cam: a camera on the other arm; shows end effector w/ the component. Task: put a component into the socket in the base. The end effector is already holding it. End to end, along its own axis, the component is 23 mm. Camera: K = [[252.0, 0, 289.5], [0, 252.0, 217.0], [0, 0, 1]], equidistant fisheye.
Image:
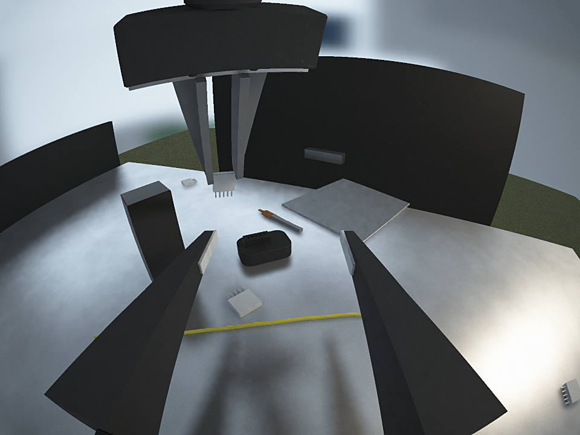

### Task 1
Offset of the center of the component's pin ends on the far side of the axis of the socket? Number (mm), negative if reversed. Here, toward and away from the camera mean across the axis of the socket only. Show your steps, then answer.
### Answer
Lower end at (223, 196), socket at (256, 235)
Gap along the axis ≈ 29.4 mm
Pushed straight in, it lands at (227, 225)
Its miss has a component of 13.3 px further from the camera
Scale that way ≈ 0.61 px/mm
Offset = 13.3 / 0.61 = 21.8 mm
Final answer: +21.8
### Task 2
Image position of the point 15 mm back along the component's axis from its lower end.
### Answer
(223, 181)
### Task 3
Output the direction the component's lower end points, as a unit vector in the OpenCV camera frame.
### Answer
[-0.13, 0.83, 0.55]
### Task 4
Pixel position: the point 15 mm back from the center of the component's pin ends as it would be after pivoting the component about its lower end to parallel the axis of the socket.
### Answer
(221, 180)
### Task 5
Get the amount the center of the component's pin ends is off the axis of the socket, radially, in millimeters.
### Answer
32.7
